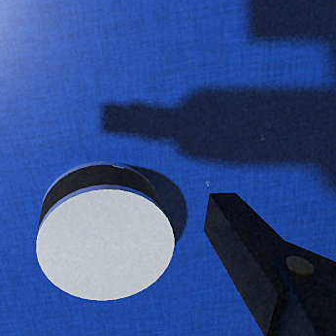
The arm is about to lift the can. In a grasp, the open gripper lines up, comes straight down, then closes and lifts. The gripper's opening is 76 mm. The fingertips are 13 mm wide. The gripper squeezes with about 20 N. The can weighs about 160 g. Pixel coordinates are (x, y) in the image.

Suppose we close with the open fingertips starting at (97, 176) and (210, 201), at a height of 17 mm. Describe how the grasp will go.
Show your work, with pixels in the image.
Way in: a finger hits the can at (93, 190).
Answer: A finger hits the can on the way in.
